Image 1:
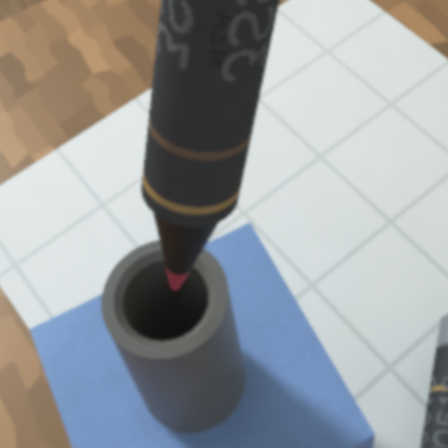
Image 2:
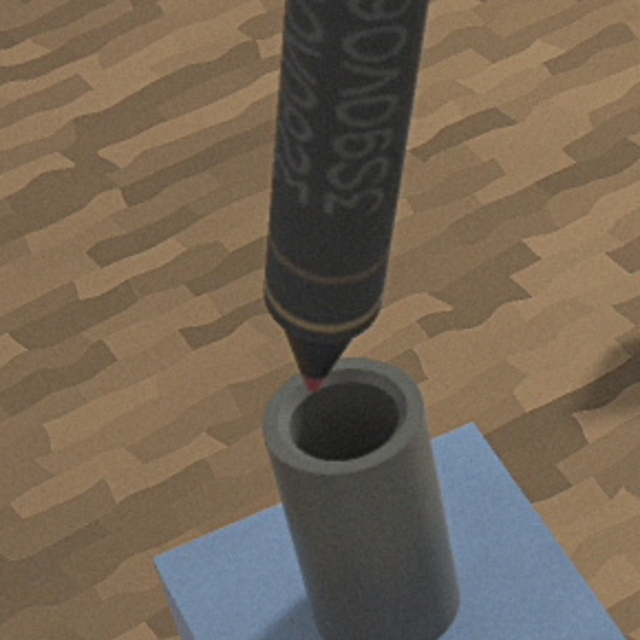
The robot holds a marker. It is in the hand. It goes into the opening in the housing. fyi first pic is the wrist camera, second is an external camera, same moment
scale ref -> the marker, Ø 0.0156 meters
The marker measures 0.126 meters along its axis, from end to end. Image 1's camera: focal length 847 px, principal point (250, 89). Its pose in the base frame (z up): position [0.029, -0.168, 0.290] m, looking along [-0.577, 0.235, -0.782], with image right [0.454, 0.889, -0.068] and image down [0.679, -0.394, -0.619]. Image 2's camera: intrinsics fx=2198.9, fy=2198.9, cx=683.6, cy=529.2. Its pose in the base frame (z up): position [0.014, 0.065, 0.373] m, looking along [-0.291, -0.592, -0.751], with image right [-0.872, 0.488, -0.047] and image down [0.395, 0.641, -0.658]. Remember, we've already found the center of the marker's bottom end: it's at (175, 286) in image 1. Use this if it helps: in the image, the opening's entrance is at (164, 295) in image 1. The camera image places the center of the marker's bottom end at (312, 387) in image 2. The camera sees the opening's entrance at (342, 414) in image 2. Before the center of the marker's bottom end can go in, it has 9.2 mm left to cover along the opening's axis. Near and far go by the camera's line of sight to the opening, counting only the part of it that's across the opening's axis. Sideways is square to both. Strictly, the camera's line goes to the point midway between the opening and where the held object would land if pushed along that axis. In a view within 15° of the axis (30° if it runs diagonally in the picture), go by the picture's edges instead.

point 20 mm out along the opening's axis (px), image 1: (147, 244)
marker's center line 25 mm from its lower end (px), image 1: (191, 183)
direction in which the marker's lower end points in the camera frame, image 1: [-0.15, 0.78, 0.60]
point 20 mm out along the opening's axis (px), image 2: (319, 314)
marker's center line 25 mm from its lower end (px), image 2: (323, 287)
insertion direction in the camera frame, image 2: [0.05, 0.66, 0.75]
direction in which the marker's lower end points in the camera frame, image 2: [-0.21, 0.47, 0.86]
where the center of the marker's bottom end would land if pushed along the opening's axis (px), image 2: (323, 432)
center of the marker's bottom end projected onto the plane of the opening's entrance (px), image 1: (182, 308)

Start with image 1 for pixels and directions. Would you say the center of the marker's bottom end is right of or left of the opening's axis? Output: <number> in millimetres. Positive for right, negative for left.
2.3

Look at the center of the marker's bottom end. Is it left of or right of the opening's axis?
right

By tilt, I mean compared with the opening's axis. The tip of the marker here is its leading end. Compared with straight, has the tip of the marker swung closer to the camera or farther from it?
closer

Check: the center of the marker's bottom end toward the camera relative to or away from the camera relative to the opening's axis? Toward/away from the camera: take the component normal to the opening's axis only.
toward

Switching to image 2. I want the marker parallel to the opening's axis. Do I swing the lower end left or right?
right

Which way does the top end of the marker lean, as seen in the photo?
Right

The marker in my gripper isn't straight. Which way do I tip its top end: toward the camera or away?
Away from the camera.
